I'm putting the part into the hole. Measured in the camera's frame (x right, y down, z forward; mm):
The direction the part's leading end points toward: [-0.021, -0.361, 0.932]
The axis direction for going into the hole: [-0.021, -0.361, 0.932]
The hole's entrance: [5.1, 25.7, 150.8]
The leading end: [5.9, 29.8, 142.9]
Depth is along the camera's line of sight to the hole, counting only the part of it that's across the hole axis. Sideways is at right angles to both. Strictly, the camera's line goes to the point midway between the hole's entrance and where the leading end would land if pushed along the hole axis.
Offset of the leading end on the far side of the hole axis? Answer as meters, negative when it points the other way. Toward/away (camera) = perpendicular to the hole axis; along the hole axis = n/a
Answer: 0.0010

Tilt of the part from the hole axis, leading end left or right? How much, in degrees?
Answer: 0°

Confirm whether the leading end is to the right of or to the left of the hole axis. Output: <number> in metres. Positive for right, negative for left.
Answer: 0.0006
